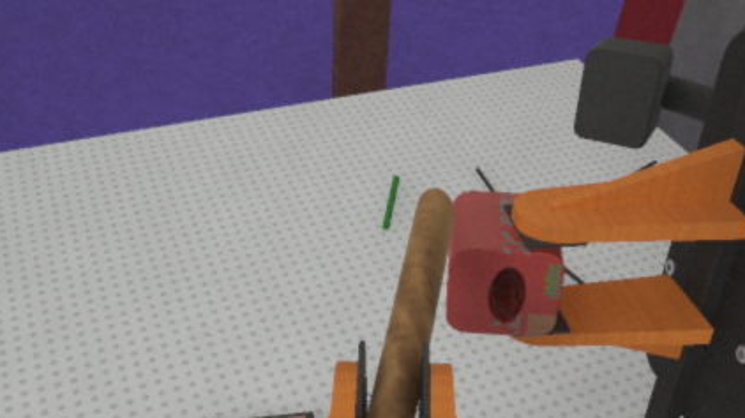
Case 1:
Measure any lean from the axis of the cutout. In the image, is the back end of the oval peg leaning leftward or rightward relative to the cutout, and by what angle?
Leftward, 7.5°

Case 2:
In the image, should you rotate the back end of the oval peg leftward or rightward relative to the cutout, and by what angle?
Rightward, 7.5°

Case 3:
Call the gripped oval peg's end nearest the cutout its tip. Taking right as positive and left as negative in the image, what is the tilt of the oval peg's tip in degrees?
7.5°

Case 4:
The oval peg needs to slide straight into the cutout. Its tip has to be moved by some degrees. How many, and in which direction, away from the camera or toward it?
18.6 degrees, away from the camera.

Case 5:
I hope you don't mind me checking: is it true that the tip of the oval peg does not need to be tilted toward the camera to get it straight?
Yes

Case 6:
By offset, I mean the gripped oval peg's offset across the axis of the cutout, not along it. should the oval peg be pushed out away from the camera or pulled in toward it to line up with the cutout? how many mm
pushed out away from the camera, 28.9 mm

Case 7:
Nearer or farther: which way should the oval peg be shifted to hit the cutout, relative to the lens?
Farther

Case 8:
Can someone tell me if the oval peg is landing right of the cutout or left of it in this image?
It's landing left of it.

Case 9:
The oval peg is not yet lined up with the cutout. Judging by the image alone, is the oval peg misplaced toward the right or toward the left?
Toward the left
